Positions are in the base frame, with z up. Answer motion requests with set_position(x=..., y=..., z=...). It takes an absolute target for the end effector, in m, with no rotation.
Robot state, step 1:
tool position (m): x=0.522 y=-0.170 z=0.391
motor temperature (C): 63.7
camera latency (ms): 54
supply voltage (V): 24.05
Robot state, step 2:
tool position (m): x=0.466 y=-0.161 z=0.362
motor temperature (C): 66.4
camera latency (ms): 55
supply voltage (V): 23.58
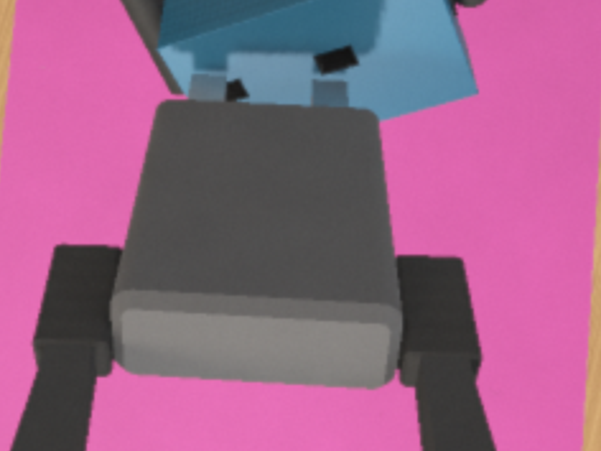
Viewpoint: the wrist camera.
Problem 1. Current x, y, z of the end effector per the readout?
x=0.466 y=-0.161 z=0.362
